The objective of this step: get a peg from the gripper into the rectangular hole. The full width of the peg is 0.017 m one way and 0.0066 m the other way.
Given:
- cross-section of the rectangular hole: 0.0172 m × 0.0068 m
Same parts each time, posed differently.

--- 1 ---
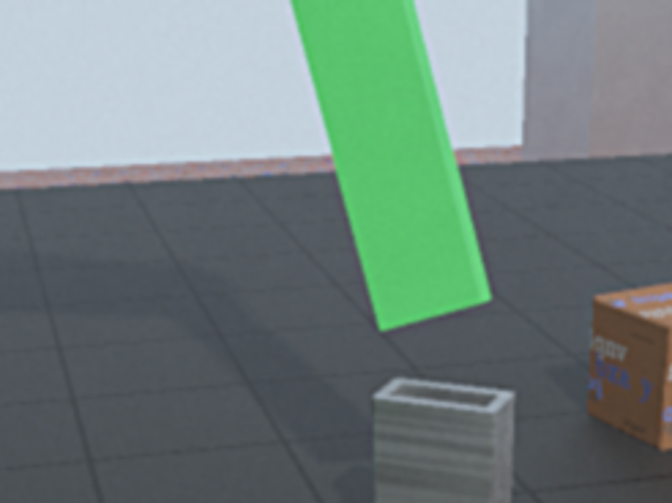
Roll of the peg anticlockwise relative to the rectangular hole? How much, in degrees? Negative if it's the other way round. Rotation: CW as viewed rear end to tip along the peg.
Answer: 6
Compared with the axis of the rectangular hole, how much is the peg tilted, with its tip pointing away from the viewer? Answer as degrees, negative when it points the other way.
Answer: -15
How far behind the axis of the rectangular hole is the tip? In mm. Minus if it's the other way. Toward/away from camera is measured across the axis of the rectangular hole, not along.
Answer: -4.1
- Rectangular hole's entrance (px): (444, 395)
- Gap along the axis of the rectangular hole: 14.6 mm

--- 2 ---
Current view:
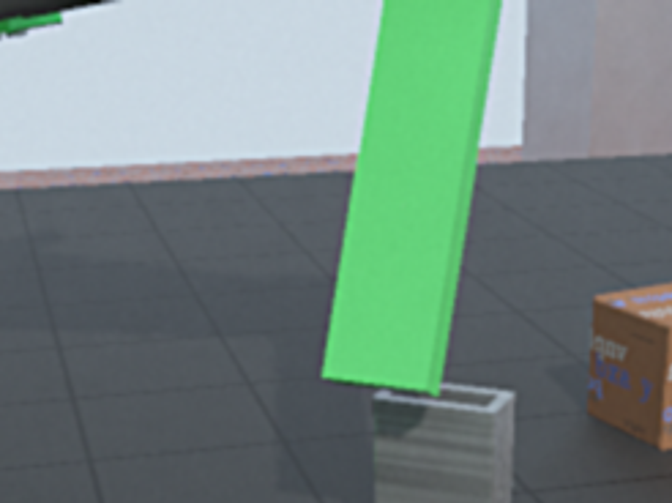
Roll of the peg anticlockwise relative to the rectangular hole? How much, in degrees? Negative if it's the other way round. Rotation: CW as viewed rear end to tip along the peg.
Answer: 2
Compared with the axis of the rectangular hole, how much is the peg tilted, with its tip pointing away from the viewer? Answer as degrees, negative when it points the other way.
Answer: -25
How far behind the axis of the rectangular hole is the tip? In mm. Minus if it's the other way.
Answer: -13.1
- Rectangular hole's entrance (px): (444, 395)
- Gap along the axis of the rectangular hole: 5.7 mm

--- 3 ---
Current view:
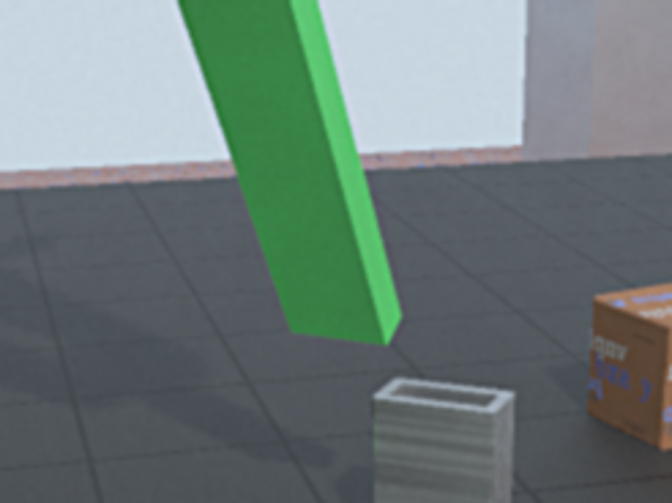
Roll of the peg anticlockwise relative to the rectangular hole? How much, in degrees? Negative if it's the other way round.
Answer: -2
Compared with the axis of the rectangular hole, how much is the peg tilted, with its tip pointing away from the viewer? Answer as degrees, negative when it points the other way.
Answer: 27
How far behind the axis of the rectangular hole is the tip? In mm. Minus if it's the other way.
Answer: 0.5
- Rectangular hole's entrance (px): (444, 395)
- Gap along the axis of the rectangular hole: 11.8 mm

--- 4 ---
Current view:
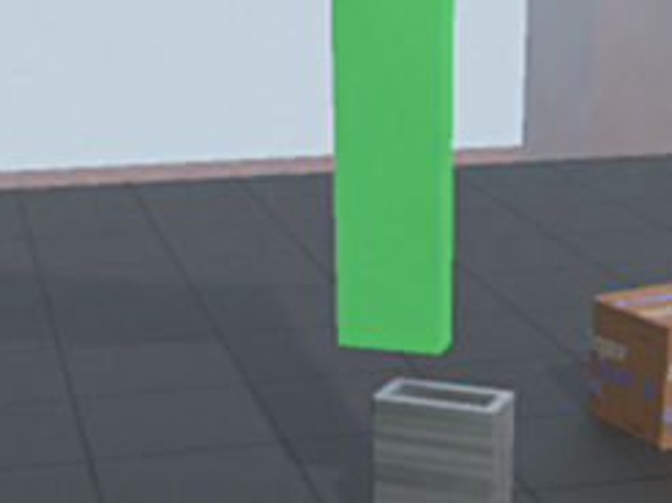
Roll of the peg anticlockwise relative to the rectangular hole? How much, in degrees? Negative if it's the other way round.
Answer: 3
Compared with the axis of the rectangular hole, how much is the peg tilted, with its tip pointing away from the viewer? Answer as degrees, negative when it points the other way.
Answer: 0
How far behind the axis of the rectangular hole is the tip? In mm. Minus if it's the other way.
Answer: -0.3
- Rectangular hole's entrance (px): (444, 395)
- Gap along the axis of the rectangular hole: 8.8 mm

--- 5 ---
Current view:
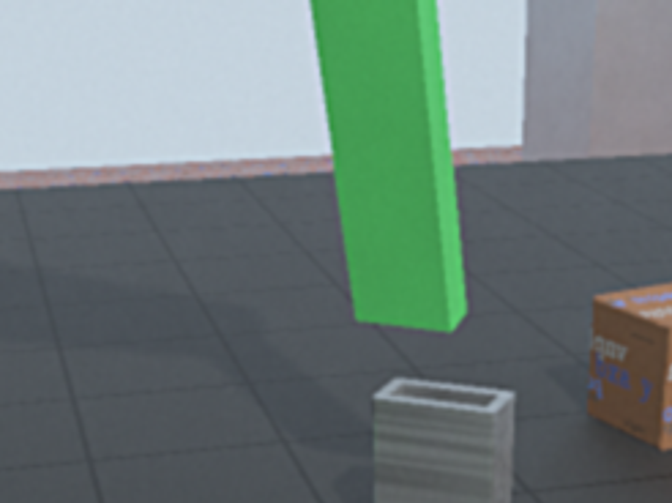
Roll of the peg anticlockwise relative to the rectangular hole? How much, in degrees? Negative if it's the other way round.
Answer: -4
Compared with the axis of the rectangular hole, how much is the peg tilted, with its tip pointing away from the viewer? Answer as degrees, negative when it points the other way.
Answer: 13
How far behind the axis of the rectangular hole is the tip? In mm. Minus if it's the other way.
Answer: 4.6
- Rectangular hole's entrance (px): (444, 395)
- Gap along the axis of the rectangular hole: 11.9 mm

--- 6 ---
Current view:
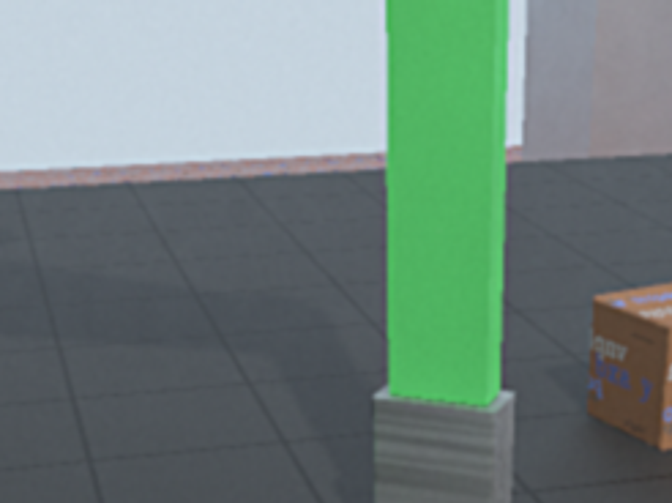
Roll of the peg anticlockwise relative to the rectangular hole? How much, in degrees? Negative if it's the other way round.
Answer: 0
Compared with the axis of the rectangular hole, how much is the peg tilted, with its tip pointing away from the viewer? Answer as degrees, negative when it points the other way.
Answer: 0
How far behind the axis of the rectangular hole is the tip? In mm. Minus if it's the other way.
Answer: 0.0
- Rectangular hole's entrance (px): (444, 395)
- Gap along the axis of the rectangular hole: 0.1 mm

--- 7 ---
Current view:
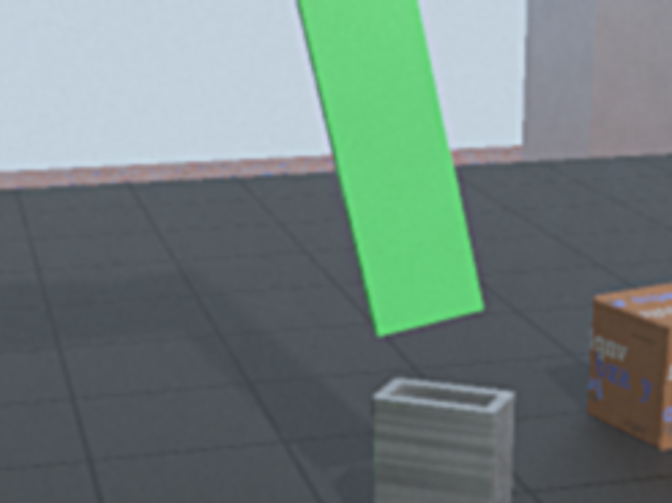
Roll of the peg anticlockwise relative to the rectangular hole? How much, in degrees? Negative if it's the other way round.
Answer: 30
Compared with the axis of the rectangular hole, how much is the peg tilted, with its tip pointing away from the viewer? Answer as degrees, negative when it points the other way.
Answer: -7
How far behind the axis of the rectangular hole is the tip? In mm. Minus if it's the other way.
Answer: -4.0
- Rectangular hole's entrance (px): (444, 395)
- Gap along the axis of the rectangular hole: 13.7 mm

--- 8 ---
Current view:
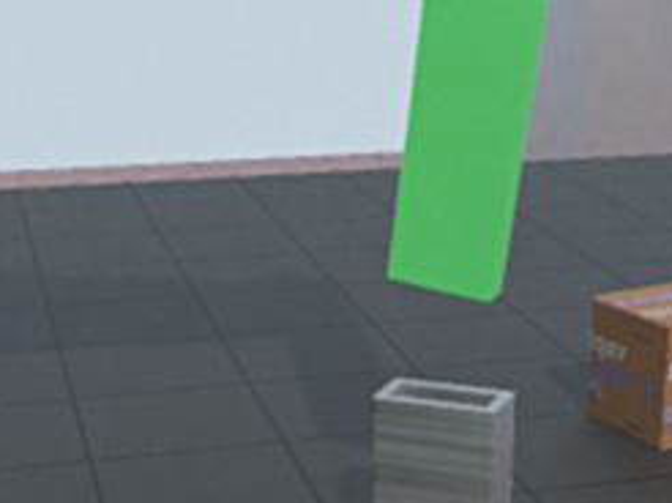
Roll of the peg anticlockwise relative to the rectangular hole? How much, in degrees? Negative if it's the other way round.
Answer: 1
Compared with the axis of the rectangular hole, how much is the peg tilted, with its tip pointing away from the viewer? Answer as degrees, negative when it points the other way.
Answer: 2
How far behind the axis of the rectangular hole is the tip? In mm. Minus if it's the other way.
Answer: 0.0
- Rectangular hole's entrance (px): (444, 395)
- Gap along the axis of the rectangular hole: 18.3 mm
